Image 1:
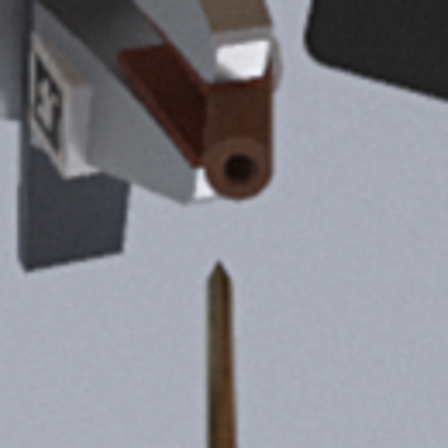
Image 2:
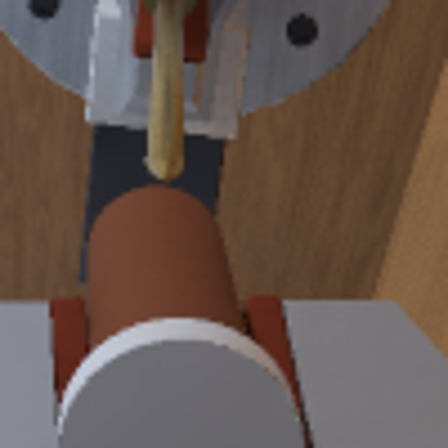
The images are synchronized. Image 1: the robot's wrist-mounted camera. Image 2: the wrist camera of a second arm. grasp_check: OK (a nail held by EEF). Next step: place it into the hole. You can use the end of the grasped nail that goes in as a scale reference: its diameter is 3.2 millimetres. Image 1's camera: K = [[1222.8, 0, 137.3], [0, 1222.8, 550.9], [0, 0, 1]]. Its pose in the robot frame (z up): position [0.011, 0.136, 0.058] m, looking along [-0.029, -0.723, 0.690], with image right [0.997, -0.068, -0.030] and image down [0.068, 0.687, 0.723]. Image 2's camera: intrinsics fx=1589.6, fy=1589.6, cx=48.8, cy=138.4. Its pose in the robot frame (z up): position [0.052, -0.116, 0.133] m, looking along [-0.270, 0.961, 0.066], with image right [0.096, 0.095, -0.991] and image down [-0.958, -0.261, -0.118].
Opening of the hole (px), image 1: x=238, y=169
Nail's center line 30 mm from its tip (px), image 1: x=221, y=425
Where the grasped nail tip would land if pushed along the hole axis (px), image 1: x=223, y=155

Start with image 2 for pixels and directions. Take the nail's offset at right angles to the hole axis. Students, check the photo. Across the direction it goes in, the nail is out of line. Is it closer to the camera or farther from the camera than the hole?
Farther
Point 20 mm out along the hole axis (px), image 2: x=145, y=166
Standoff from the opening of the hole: 23.9 mm
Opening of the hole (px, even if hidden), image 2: x=155, y=251
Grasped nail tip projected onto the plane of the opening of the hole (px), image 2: x=181, y=283
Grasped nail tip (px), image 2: x=164, y=179
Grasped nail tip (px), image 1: x=218, y=262

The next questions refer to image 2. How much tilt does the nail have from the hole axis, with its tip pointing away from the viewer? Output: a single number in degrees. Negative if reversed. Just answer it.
+1

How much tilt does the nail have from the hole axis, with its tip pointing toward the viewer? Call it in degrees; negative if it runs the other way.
-1
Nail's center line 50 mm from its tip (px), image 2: x=168, y=38
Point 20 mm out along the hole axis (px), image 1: x=236, y=258

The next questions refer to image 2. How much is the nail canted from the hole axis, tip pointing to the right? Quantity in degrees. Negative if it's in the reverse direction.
-3

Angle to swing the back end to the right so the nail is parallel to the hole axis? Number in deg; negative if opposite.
-3

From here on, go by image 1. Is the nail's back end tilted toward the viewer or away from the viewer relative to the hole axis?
Toward

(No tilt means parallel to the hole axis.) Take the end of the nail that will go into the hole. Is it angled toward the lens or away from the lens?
Away from the lens

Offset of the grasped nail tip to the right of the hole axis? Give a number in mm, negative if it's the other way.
-2.0

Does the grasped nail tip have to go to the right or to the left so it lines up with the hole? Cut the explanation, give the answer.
Right
